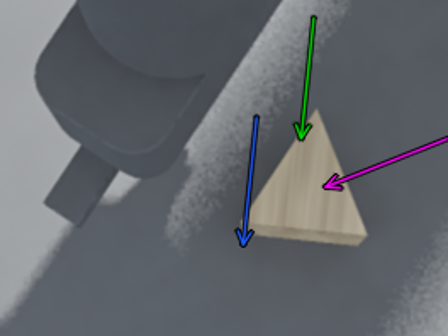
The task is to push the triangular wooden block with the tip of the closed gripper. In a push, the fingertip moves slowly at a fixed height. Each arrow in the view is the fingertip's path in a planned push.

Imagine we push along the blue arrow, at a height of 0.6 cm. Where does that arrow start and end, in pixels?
From (256, 117) to (243, 244)

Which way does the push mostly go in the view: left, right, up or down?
down

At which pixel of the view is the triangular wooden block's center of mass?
(305, 195)

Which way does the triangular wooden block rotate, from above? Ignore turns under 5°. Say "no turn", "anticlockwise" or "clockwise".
anticlockwise
